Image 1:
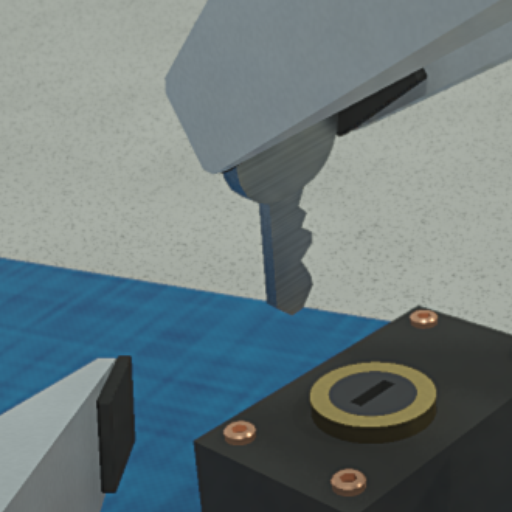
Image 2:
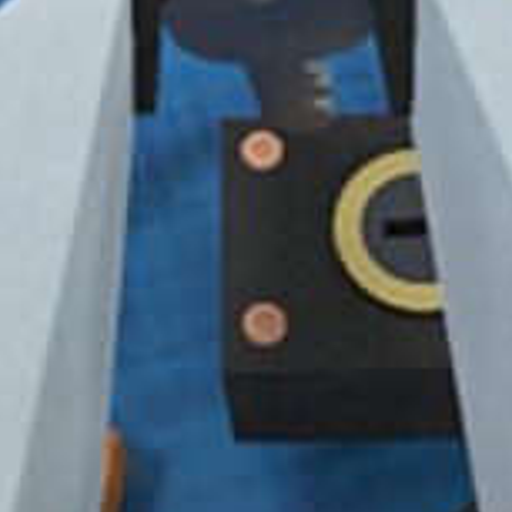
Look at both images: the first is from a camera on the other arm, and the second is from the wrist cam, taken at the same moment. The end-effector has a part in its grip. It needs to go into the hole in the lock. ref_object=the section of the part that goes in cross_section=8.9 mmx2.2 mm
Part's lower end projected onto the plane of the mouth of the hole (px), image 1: (300, 418)
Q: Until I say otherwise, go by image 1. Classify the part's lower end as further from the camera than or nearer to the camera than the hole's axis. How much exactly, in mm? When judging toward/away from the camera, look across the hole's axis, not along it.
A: Nearer, 6.9 mm
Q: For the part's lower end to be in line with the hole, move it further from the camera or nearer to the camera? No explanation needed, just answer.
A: Further
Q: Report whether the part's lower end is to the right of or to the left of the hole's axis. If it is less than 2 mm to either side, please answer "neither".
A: Left
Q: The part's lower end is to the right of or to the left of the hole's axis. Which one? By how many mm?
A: Left, 12.2 mm
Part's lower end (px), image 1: (292, 309)
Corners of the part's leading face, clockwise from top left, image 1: (281, 310), (292, 303), (303, 308), (291, 315)
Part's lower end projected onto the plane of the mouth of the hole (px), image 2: (311, 197)
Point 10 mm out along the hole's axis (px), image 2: (421, 191)
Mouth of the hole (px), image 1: (372, 393)
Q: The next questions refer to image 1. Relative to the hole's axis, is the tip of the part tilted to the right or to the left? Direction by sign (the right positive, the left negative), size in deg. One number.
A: -1
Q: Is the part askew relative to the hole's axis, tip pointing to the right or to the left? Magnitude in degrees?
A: Left, 1 degree
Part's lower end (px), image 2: (306, 123)
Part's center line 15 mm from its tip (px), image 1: (286, 225)
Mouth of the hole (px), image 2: (419, 227)
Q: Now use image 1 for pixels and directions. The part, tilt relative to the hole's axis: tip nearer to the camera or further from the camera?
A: Further
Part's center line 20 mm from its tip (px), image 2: (283, 53)
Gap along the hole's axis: 19.8 mm
